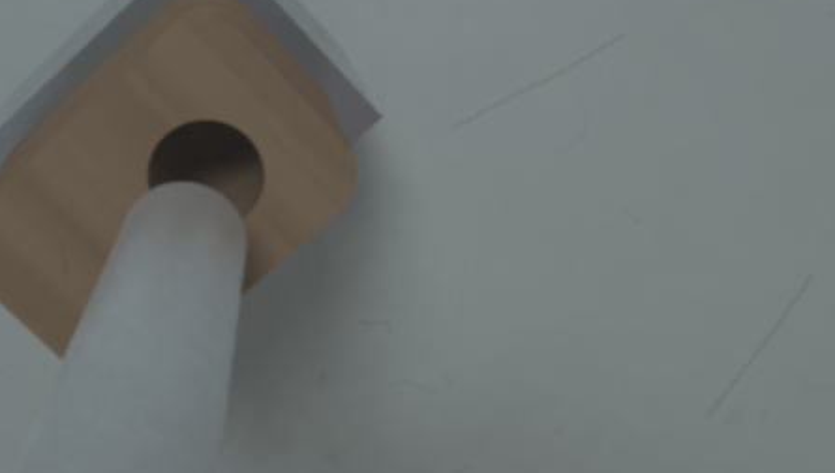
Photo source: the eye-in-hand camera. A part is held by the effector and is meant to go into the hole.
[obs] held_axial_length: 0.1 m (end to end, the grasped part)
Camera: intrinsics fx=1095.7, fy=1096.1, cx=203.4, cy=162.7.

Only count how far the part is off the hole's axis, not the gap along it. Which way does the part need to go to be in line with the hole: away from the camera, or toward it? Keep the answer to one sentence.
It needs to go toward the camera.
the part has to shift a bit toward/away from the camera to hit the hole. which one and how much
toward, 5.0 mm
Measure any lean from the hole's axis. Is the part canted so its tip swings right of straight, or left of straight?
Right
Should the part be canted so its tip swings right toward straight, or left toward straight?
Left
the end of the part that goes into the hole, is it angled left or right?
right
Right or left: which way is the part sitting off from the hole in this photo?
left
